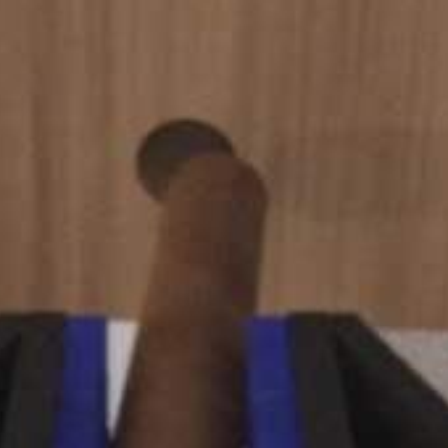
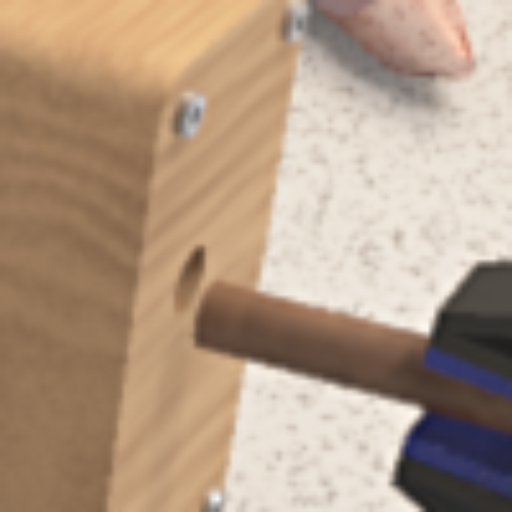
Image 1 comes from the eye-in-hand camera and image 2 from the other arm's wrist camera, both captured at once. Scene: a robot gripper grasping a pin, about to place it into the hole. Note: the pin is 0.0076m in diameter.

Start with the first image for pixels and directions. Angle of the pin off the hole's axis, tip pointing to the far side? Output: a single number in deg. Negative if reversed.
1
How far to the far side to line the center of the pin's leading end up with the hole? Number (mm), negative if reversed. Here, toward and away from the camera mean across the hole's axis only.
-1.2
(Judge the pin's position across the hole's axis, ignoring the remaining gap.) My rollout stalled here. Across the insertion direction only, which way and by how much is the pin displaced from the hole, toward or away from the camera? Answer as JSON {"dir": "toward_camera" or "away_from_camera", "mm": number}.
{"dir": "away_from_camera", "mm": 1.2}
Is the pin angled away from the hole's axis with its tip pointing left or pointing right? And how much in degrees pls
Right, 4 deg
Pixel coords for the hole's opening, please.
(186, 164)
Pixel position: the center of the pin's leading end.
(218, 198)
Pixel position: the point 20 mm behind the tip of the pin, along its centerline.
(194, 340)
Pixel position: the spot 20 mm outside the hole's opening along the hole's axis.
(176, 303)
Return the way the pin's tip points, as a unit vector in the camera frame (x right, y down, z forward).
[0.10, -0.43, 0.90]
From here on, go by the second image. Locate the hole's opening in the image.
(189, 280)
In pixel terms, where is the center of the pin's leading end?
(207, 314)
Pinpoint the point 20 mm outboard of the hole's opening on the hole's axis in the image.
(370, 340)
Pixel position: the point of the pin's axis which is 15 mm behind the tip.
(345, 350)
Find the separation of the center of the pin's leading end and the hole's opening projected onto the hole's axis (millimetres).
3.0 mm
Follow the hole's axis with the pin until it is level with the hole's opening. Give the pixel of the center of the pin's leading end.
(181, 305)
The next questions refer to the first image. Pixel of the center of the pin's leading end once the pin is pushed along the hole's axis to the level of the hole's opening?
(218, 180)
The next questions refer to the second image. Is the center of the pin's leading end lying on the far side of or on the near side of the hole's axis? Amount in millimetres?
Far side, 0.3 mm
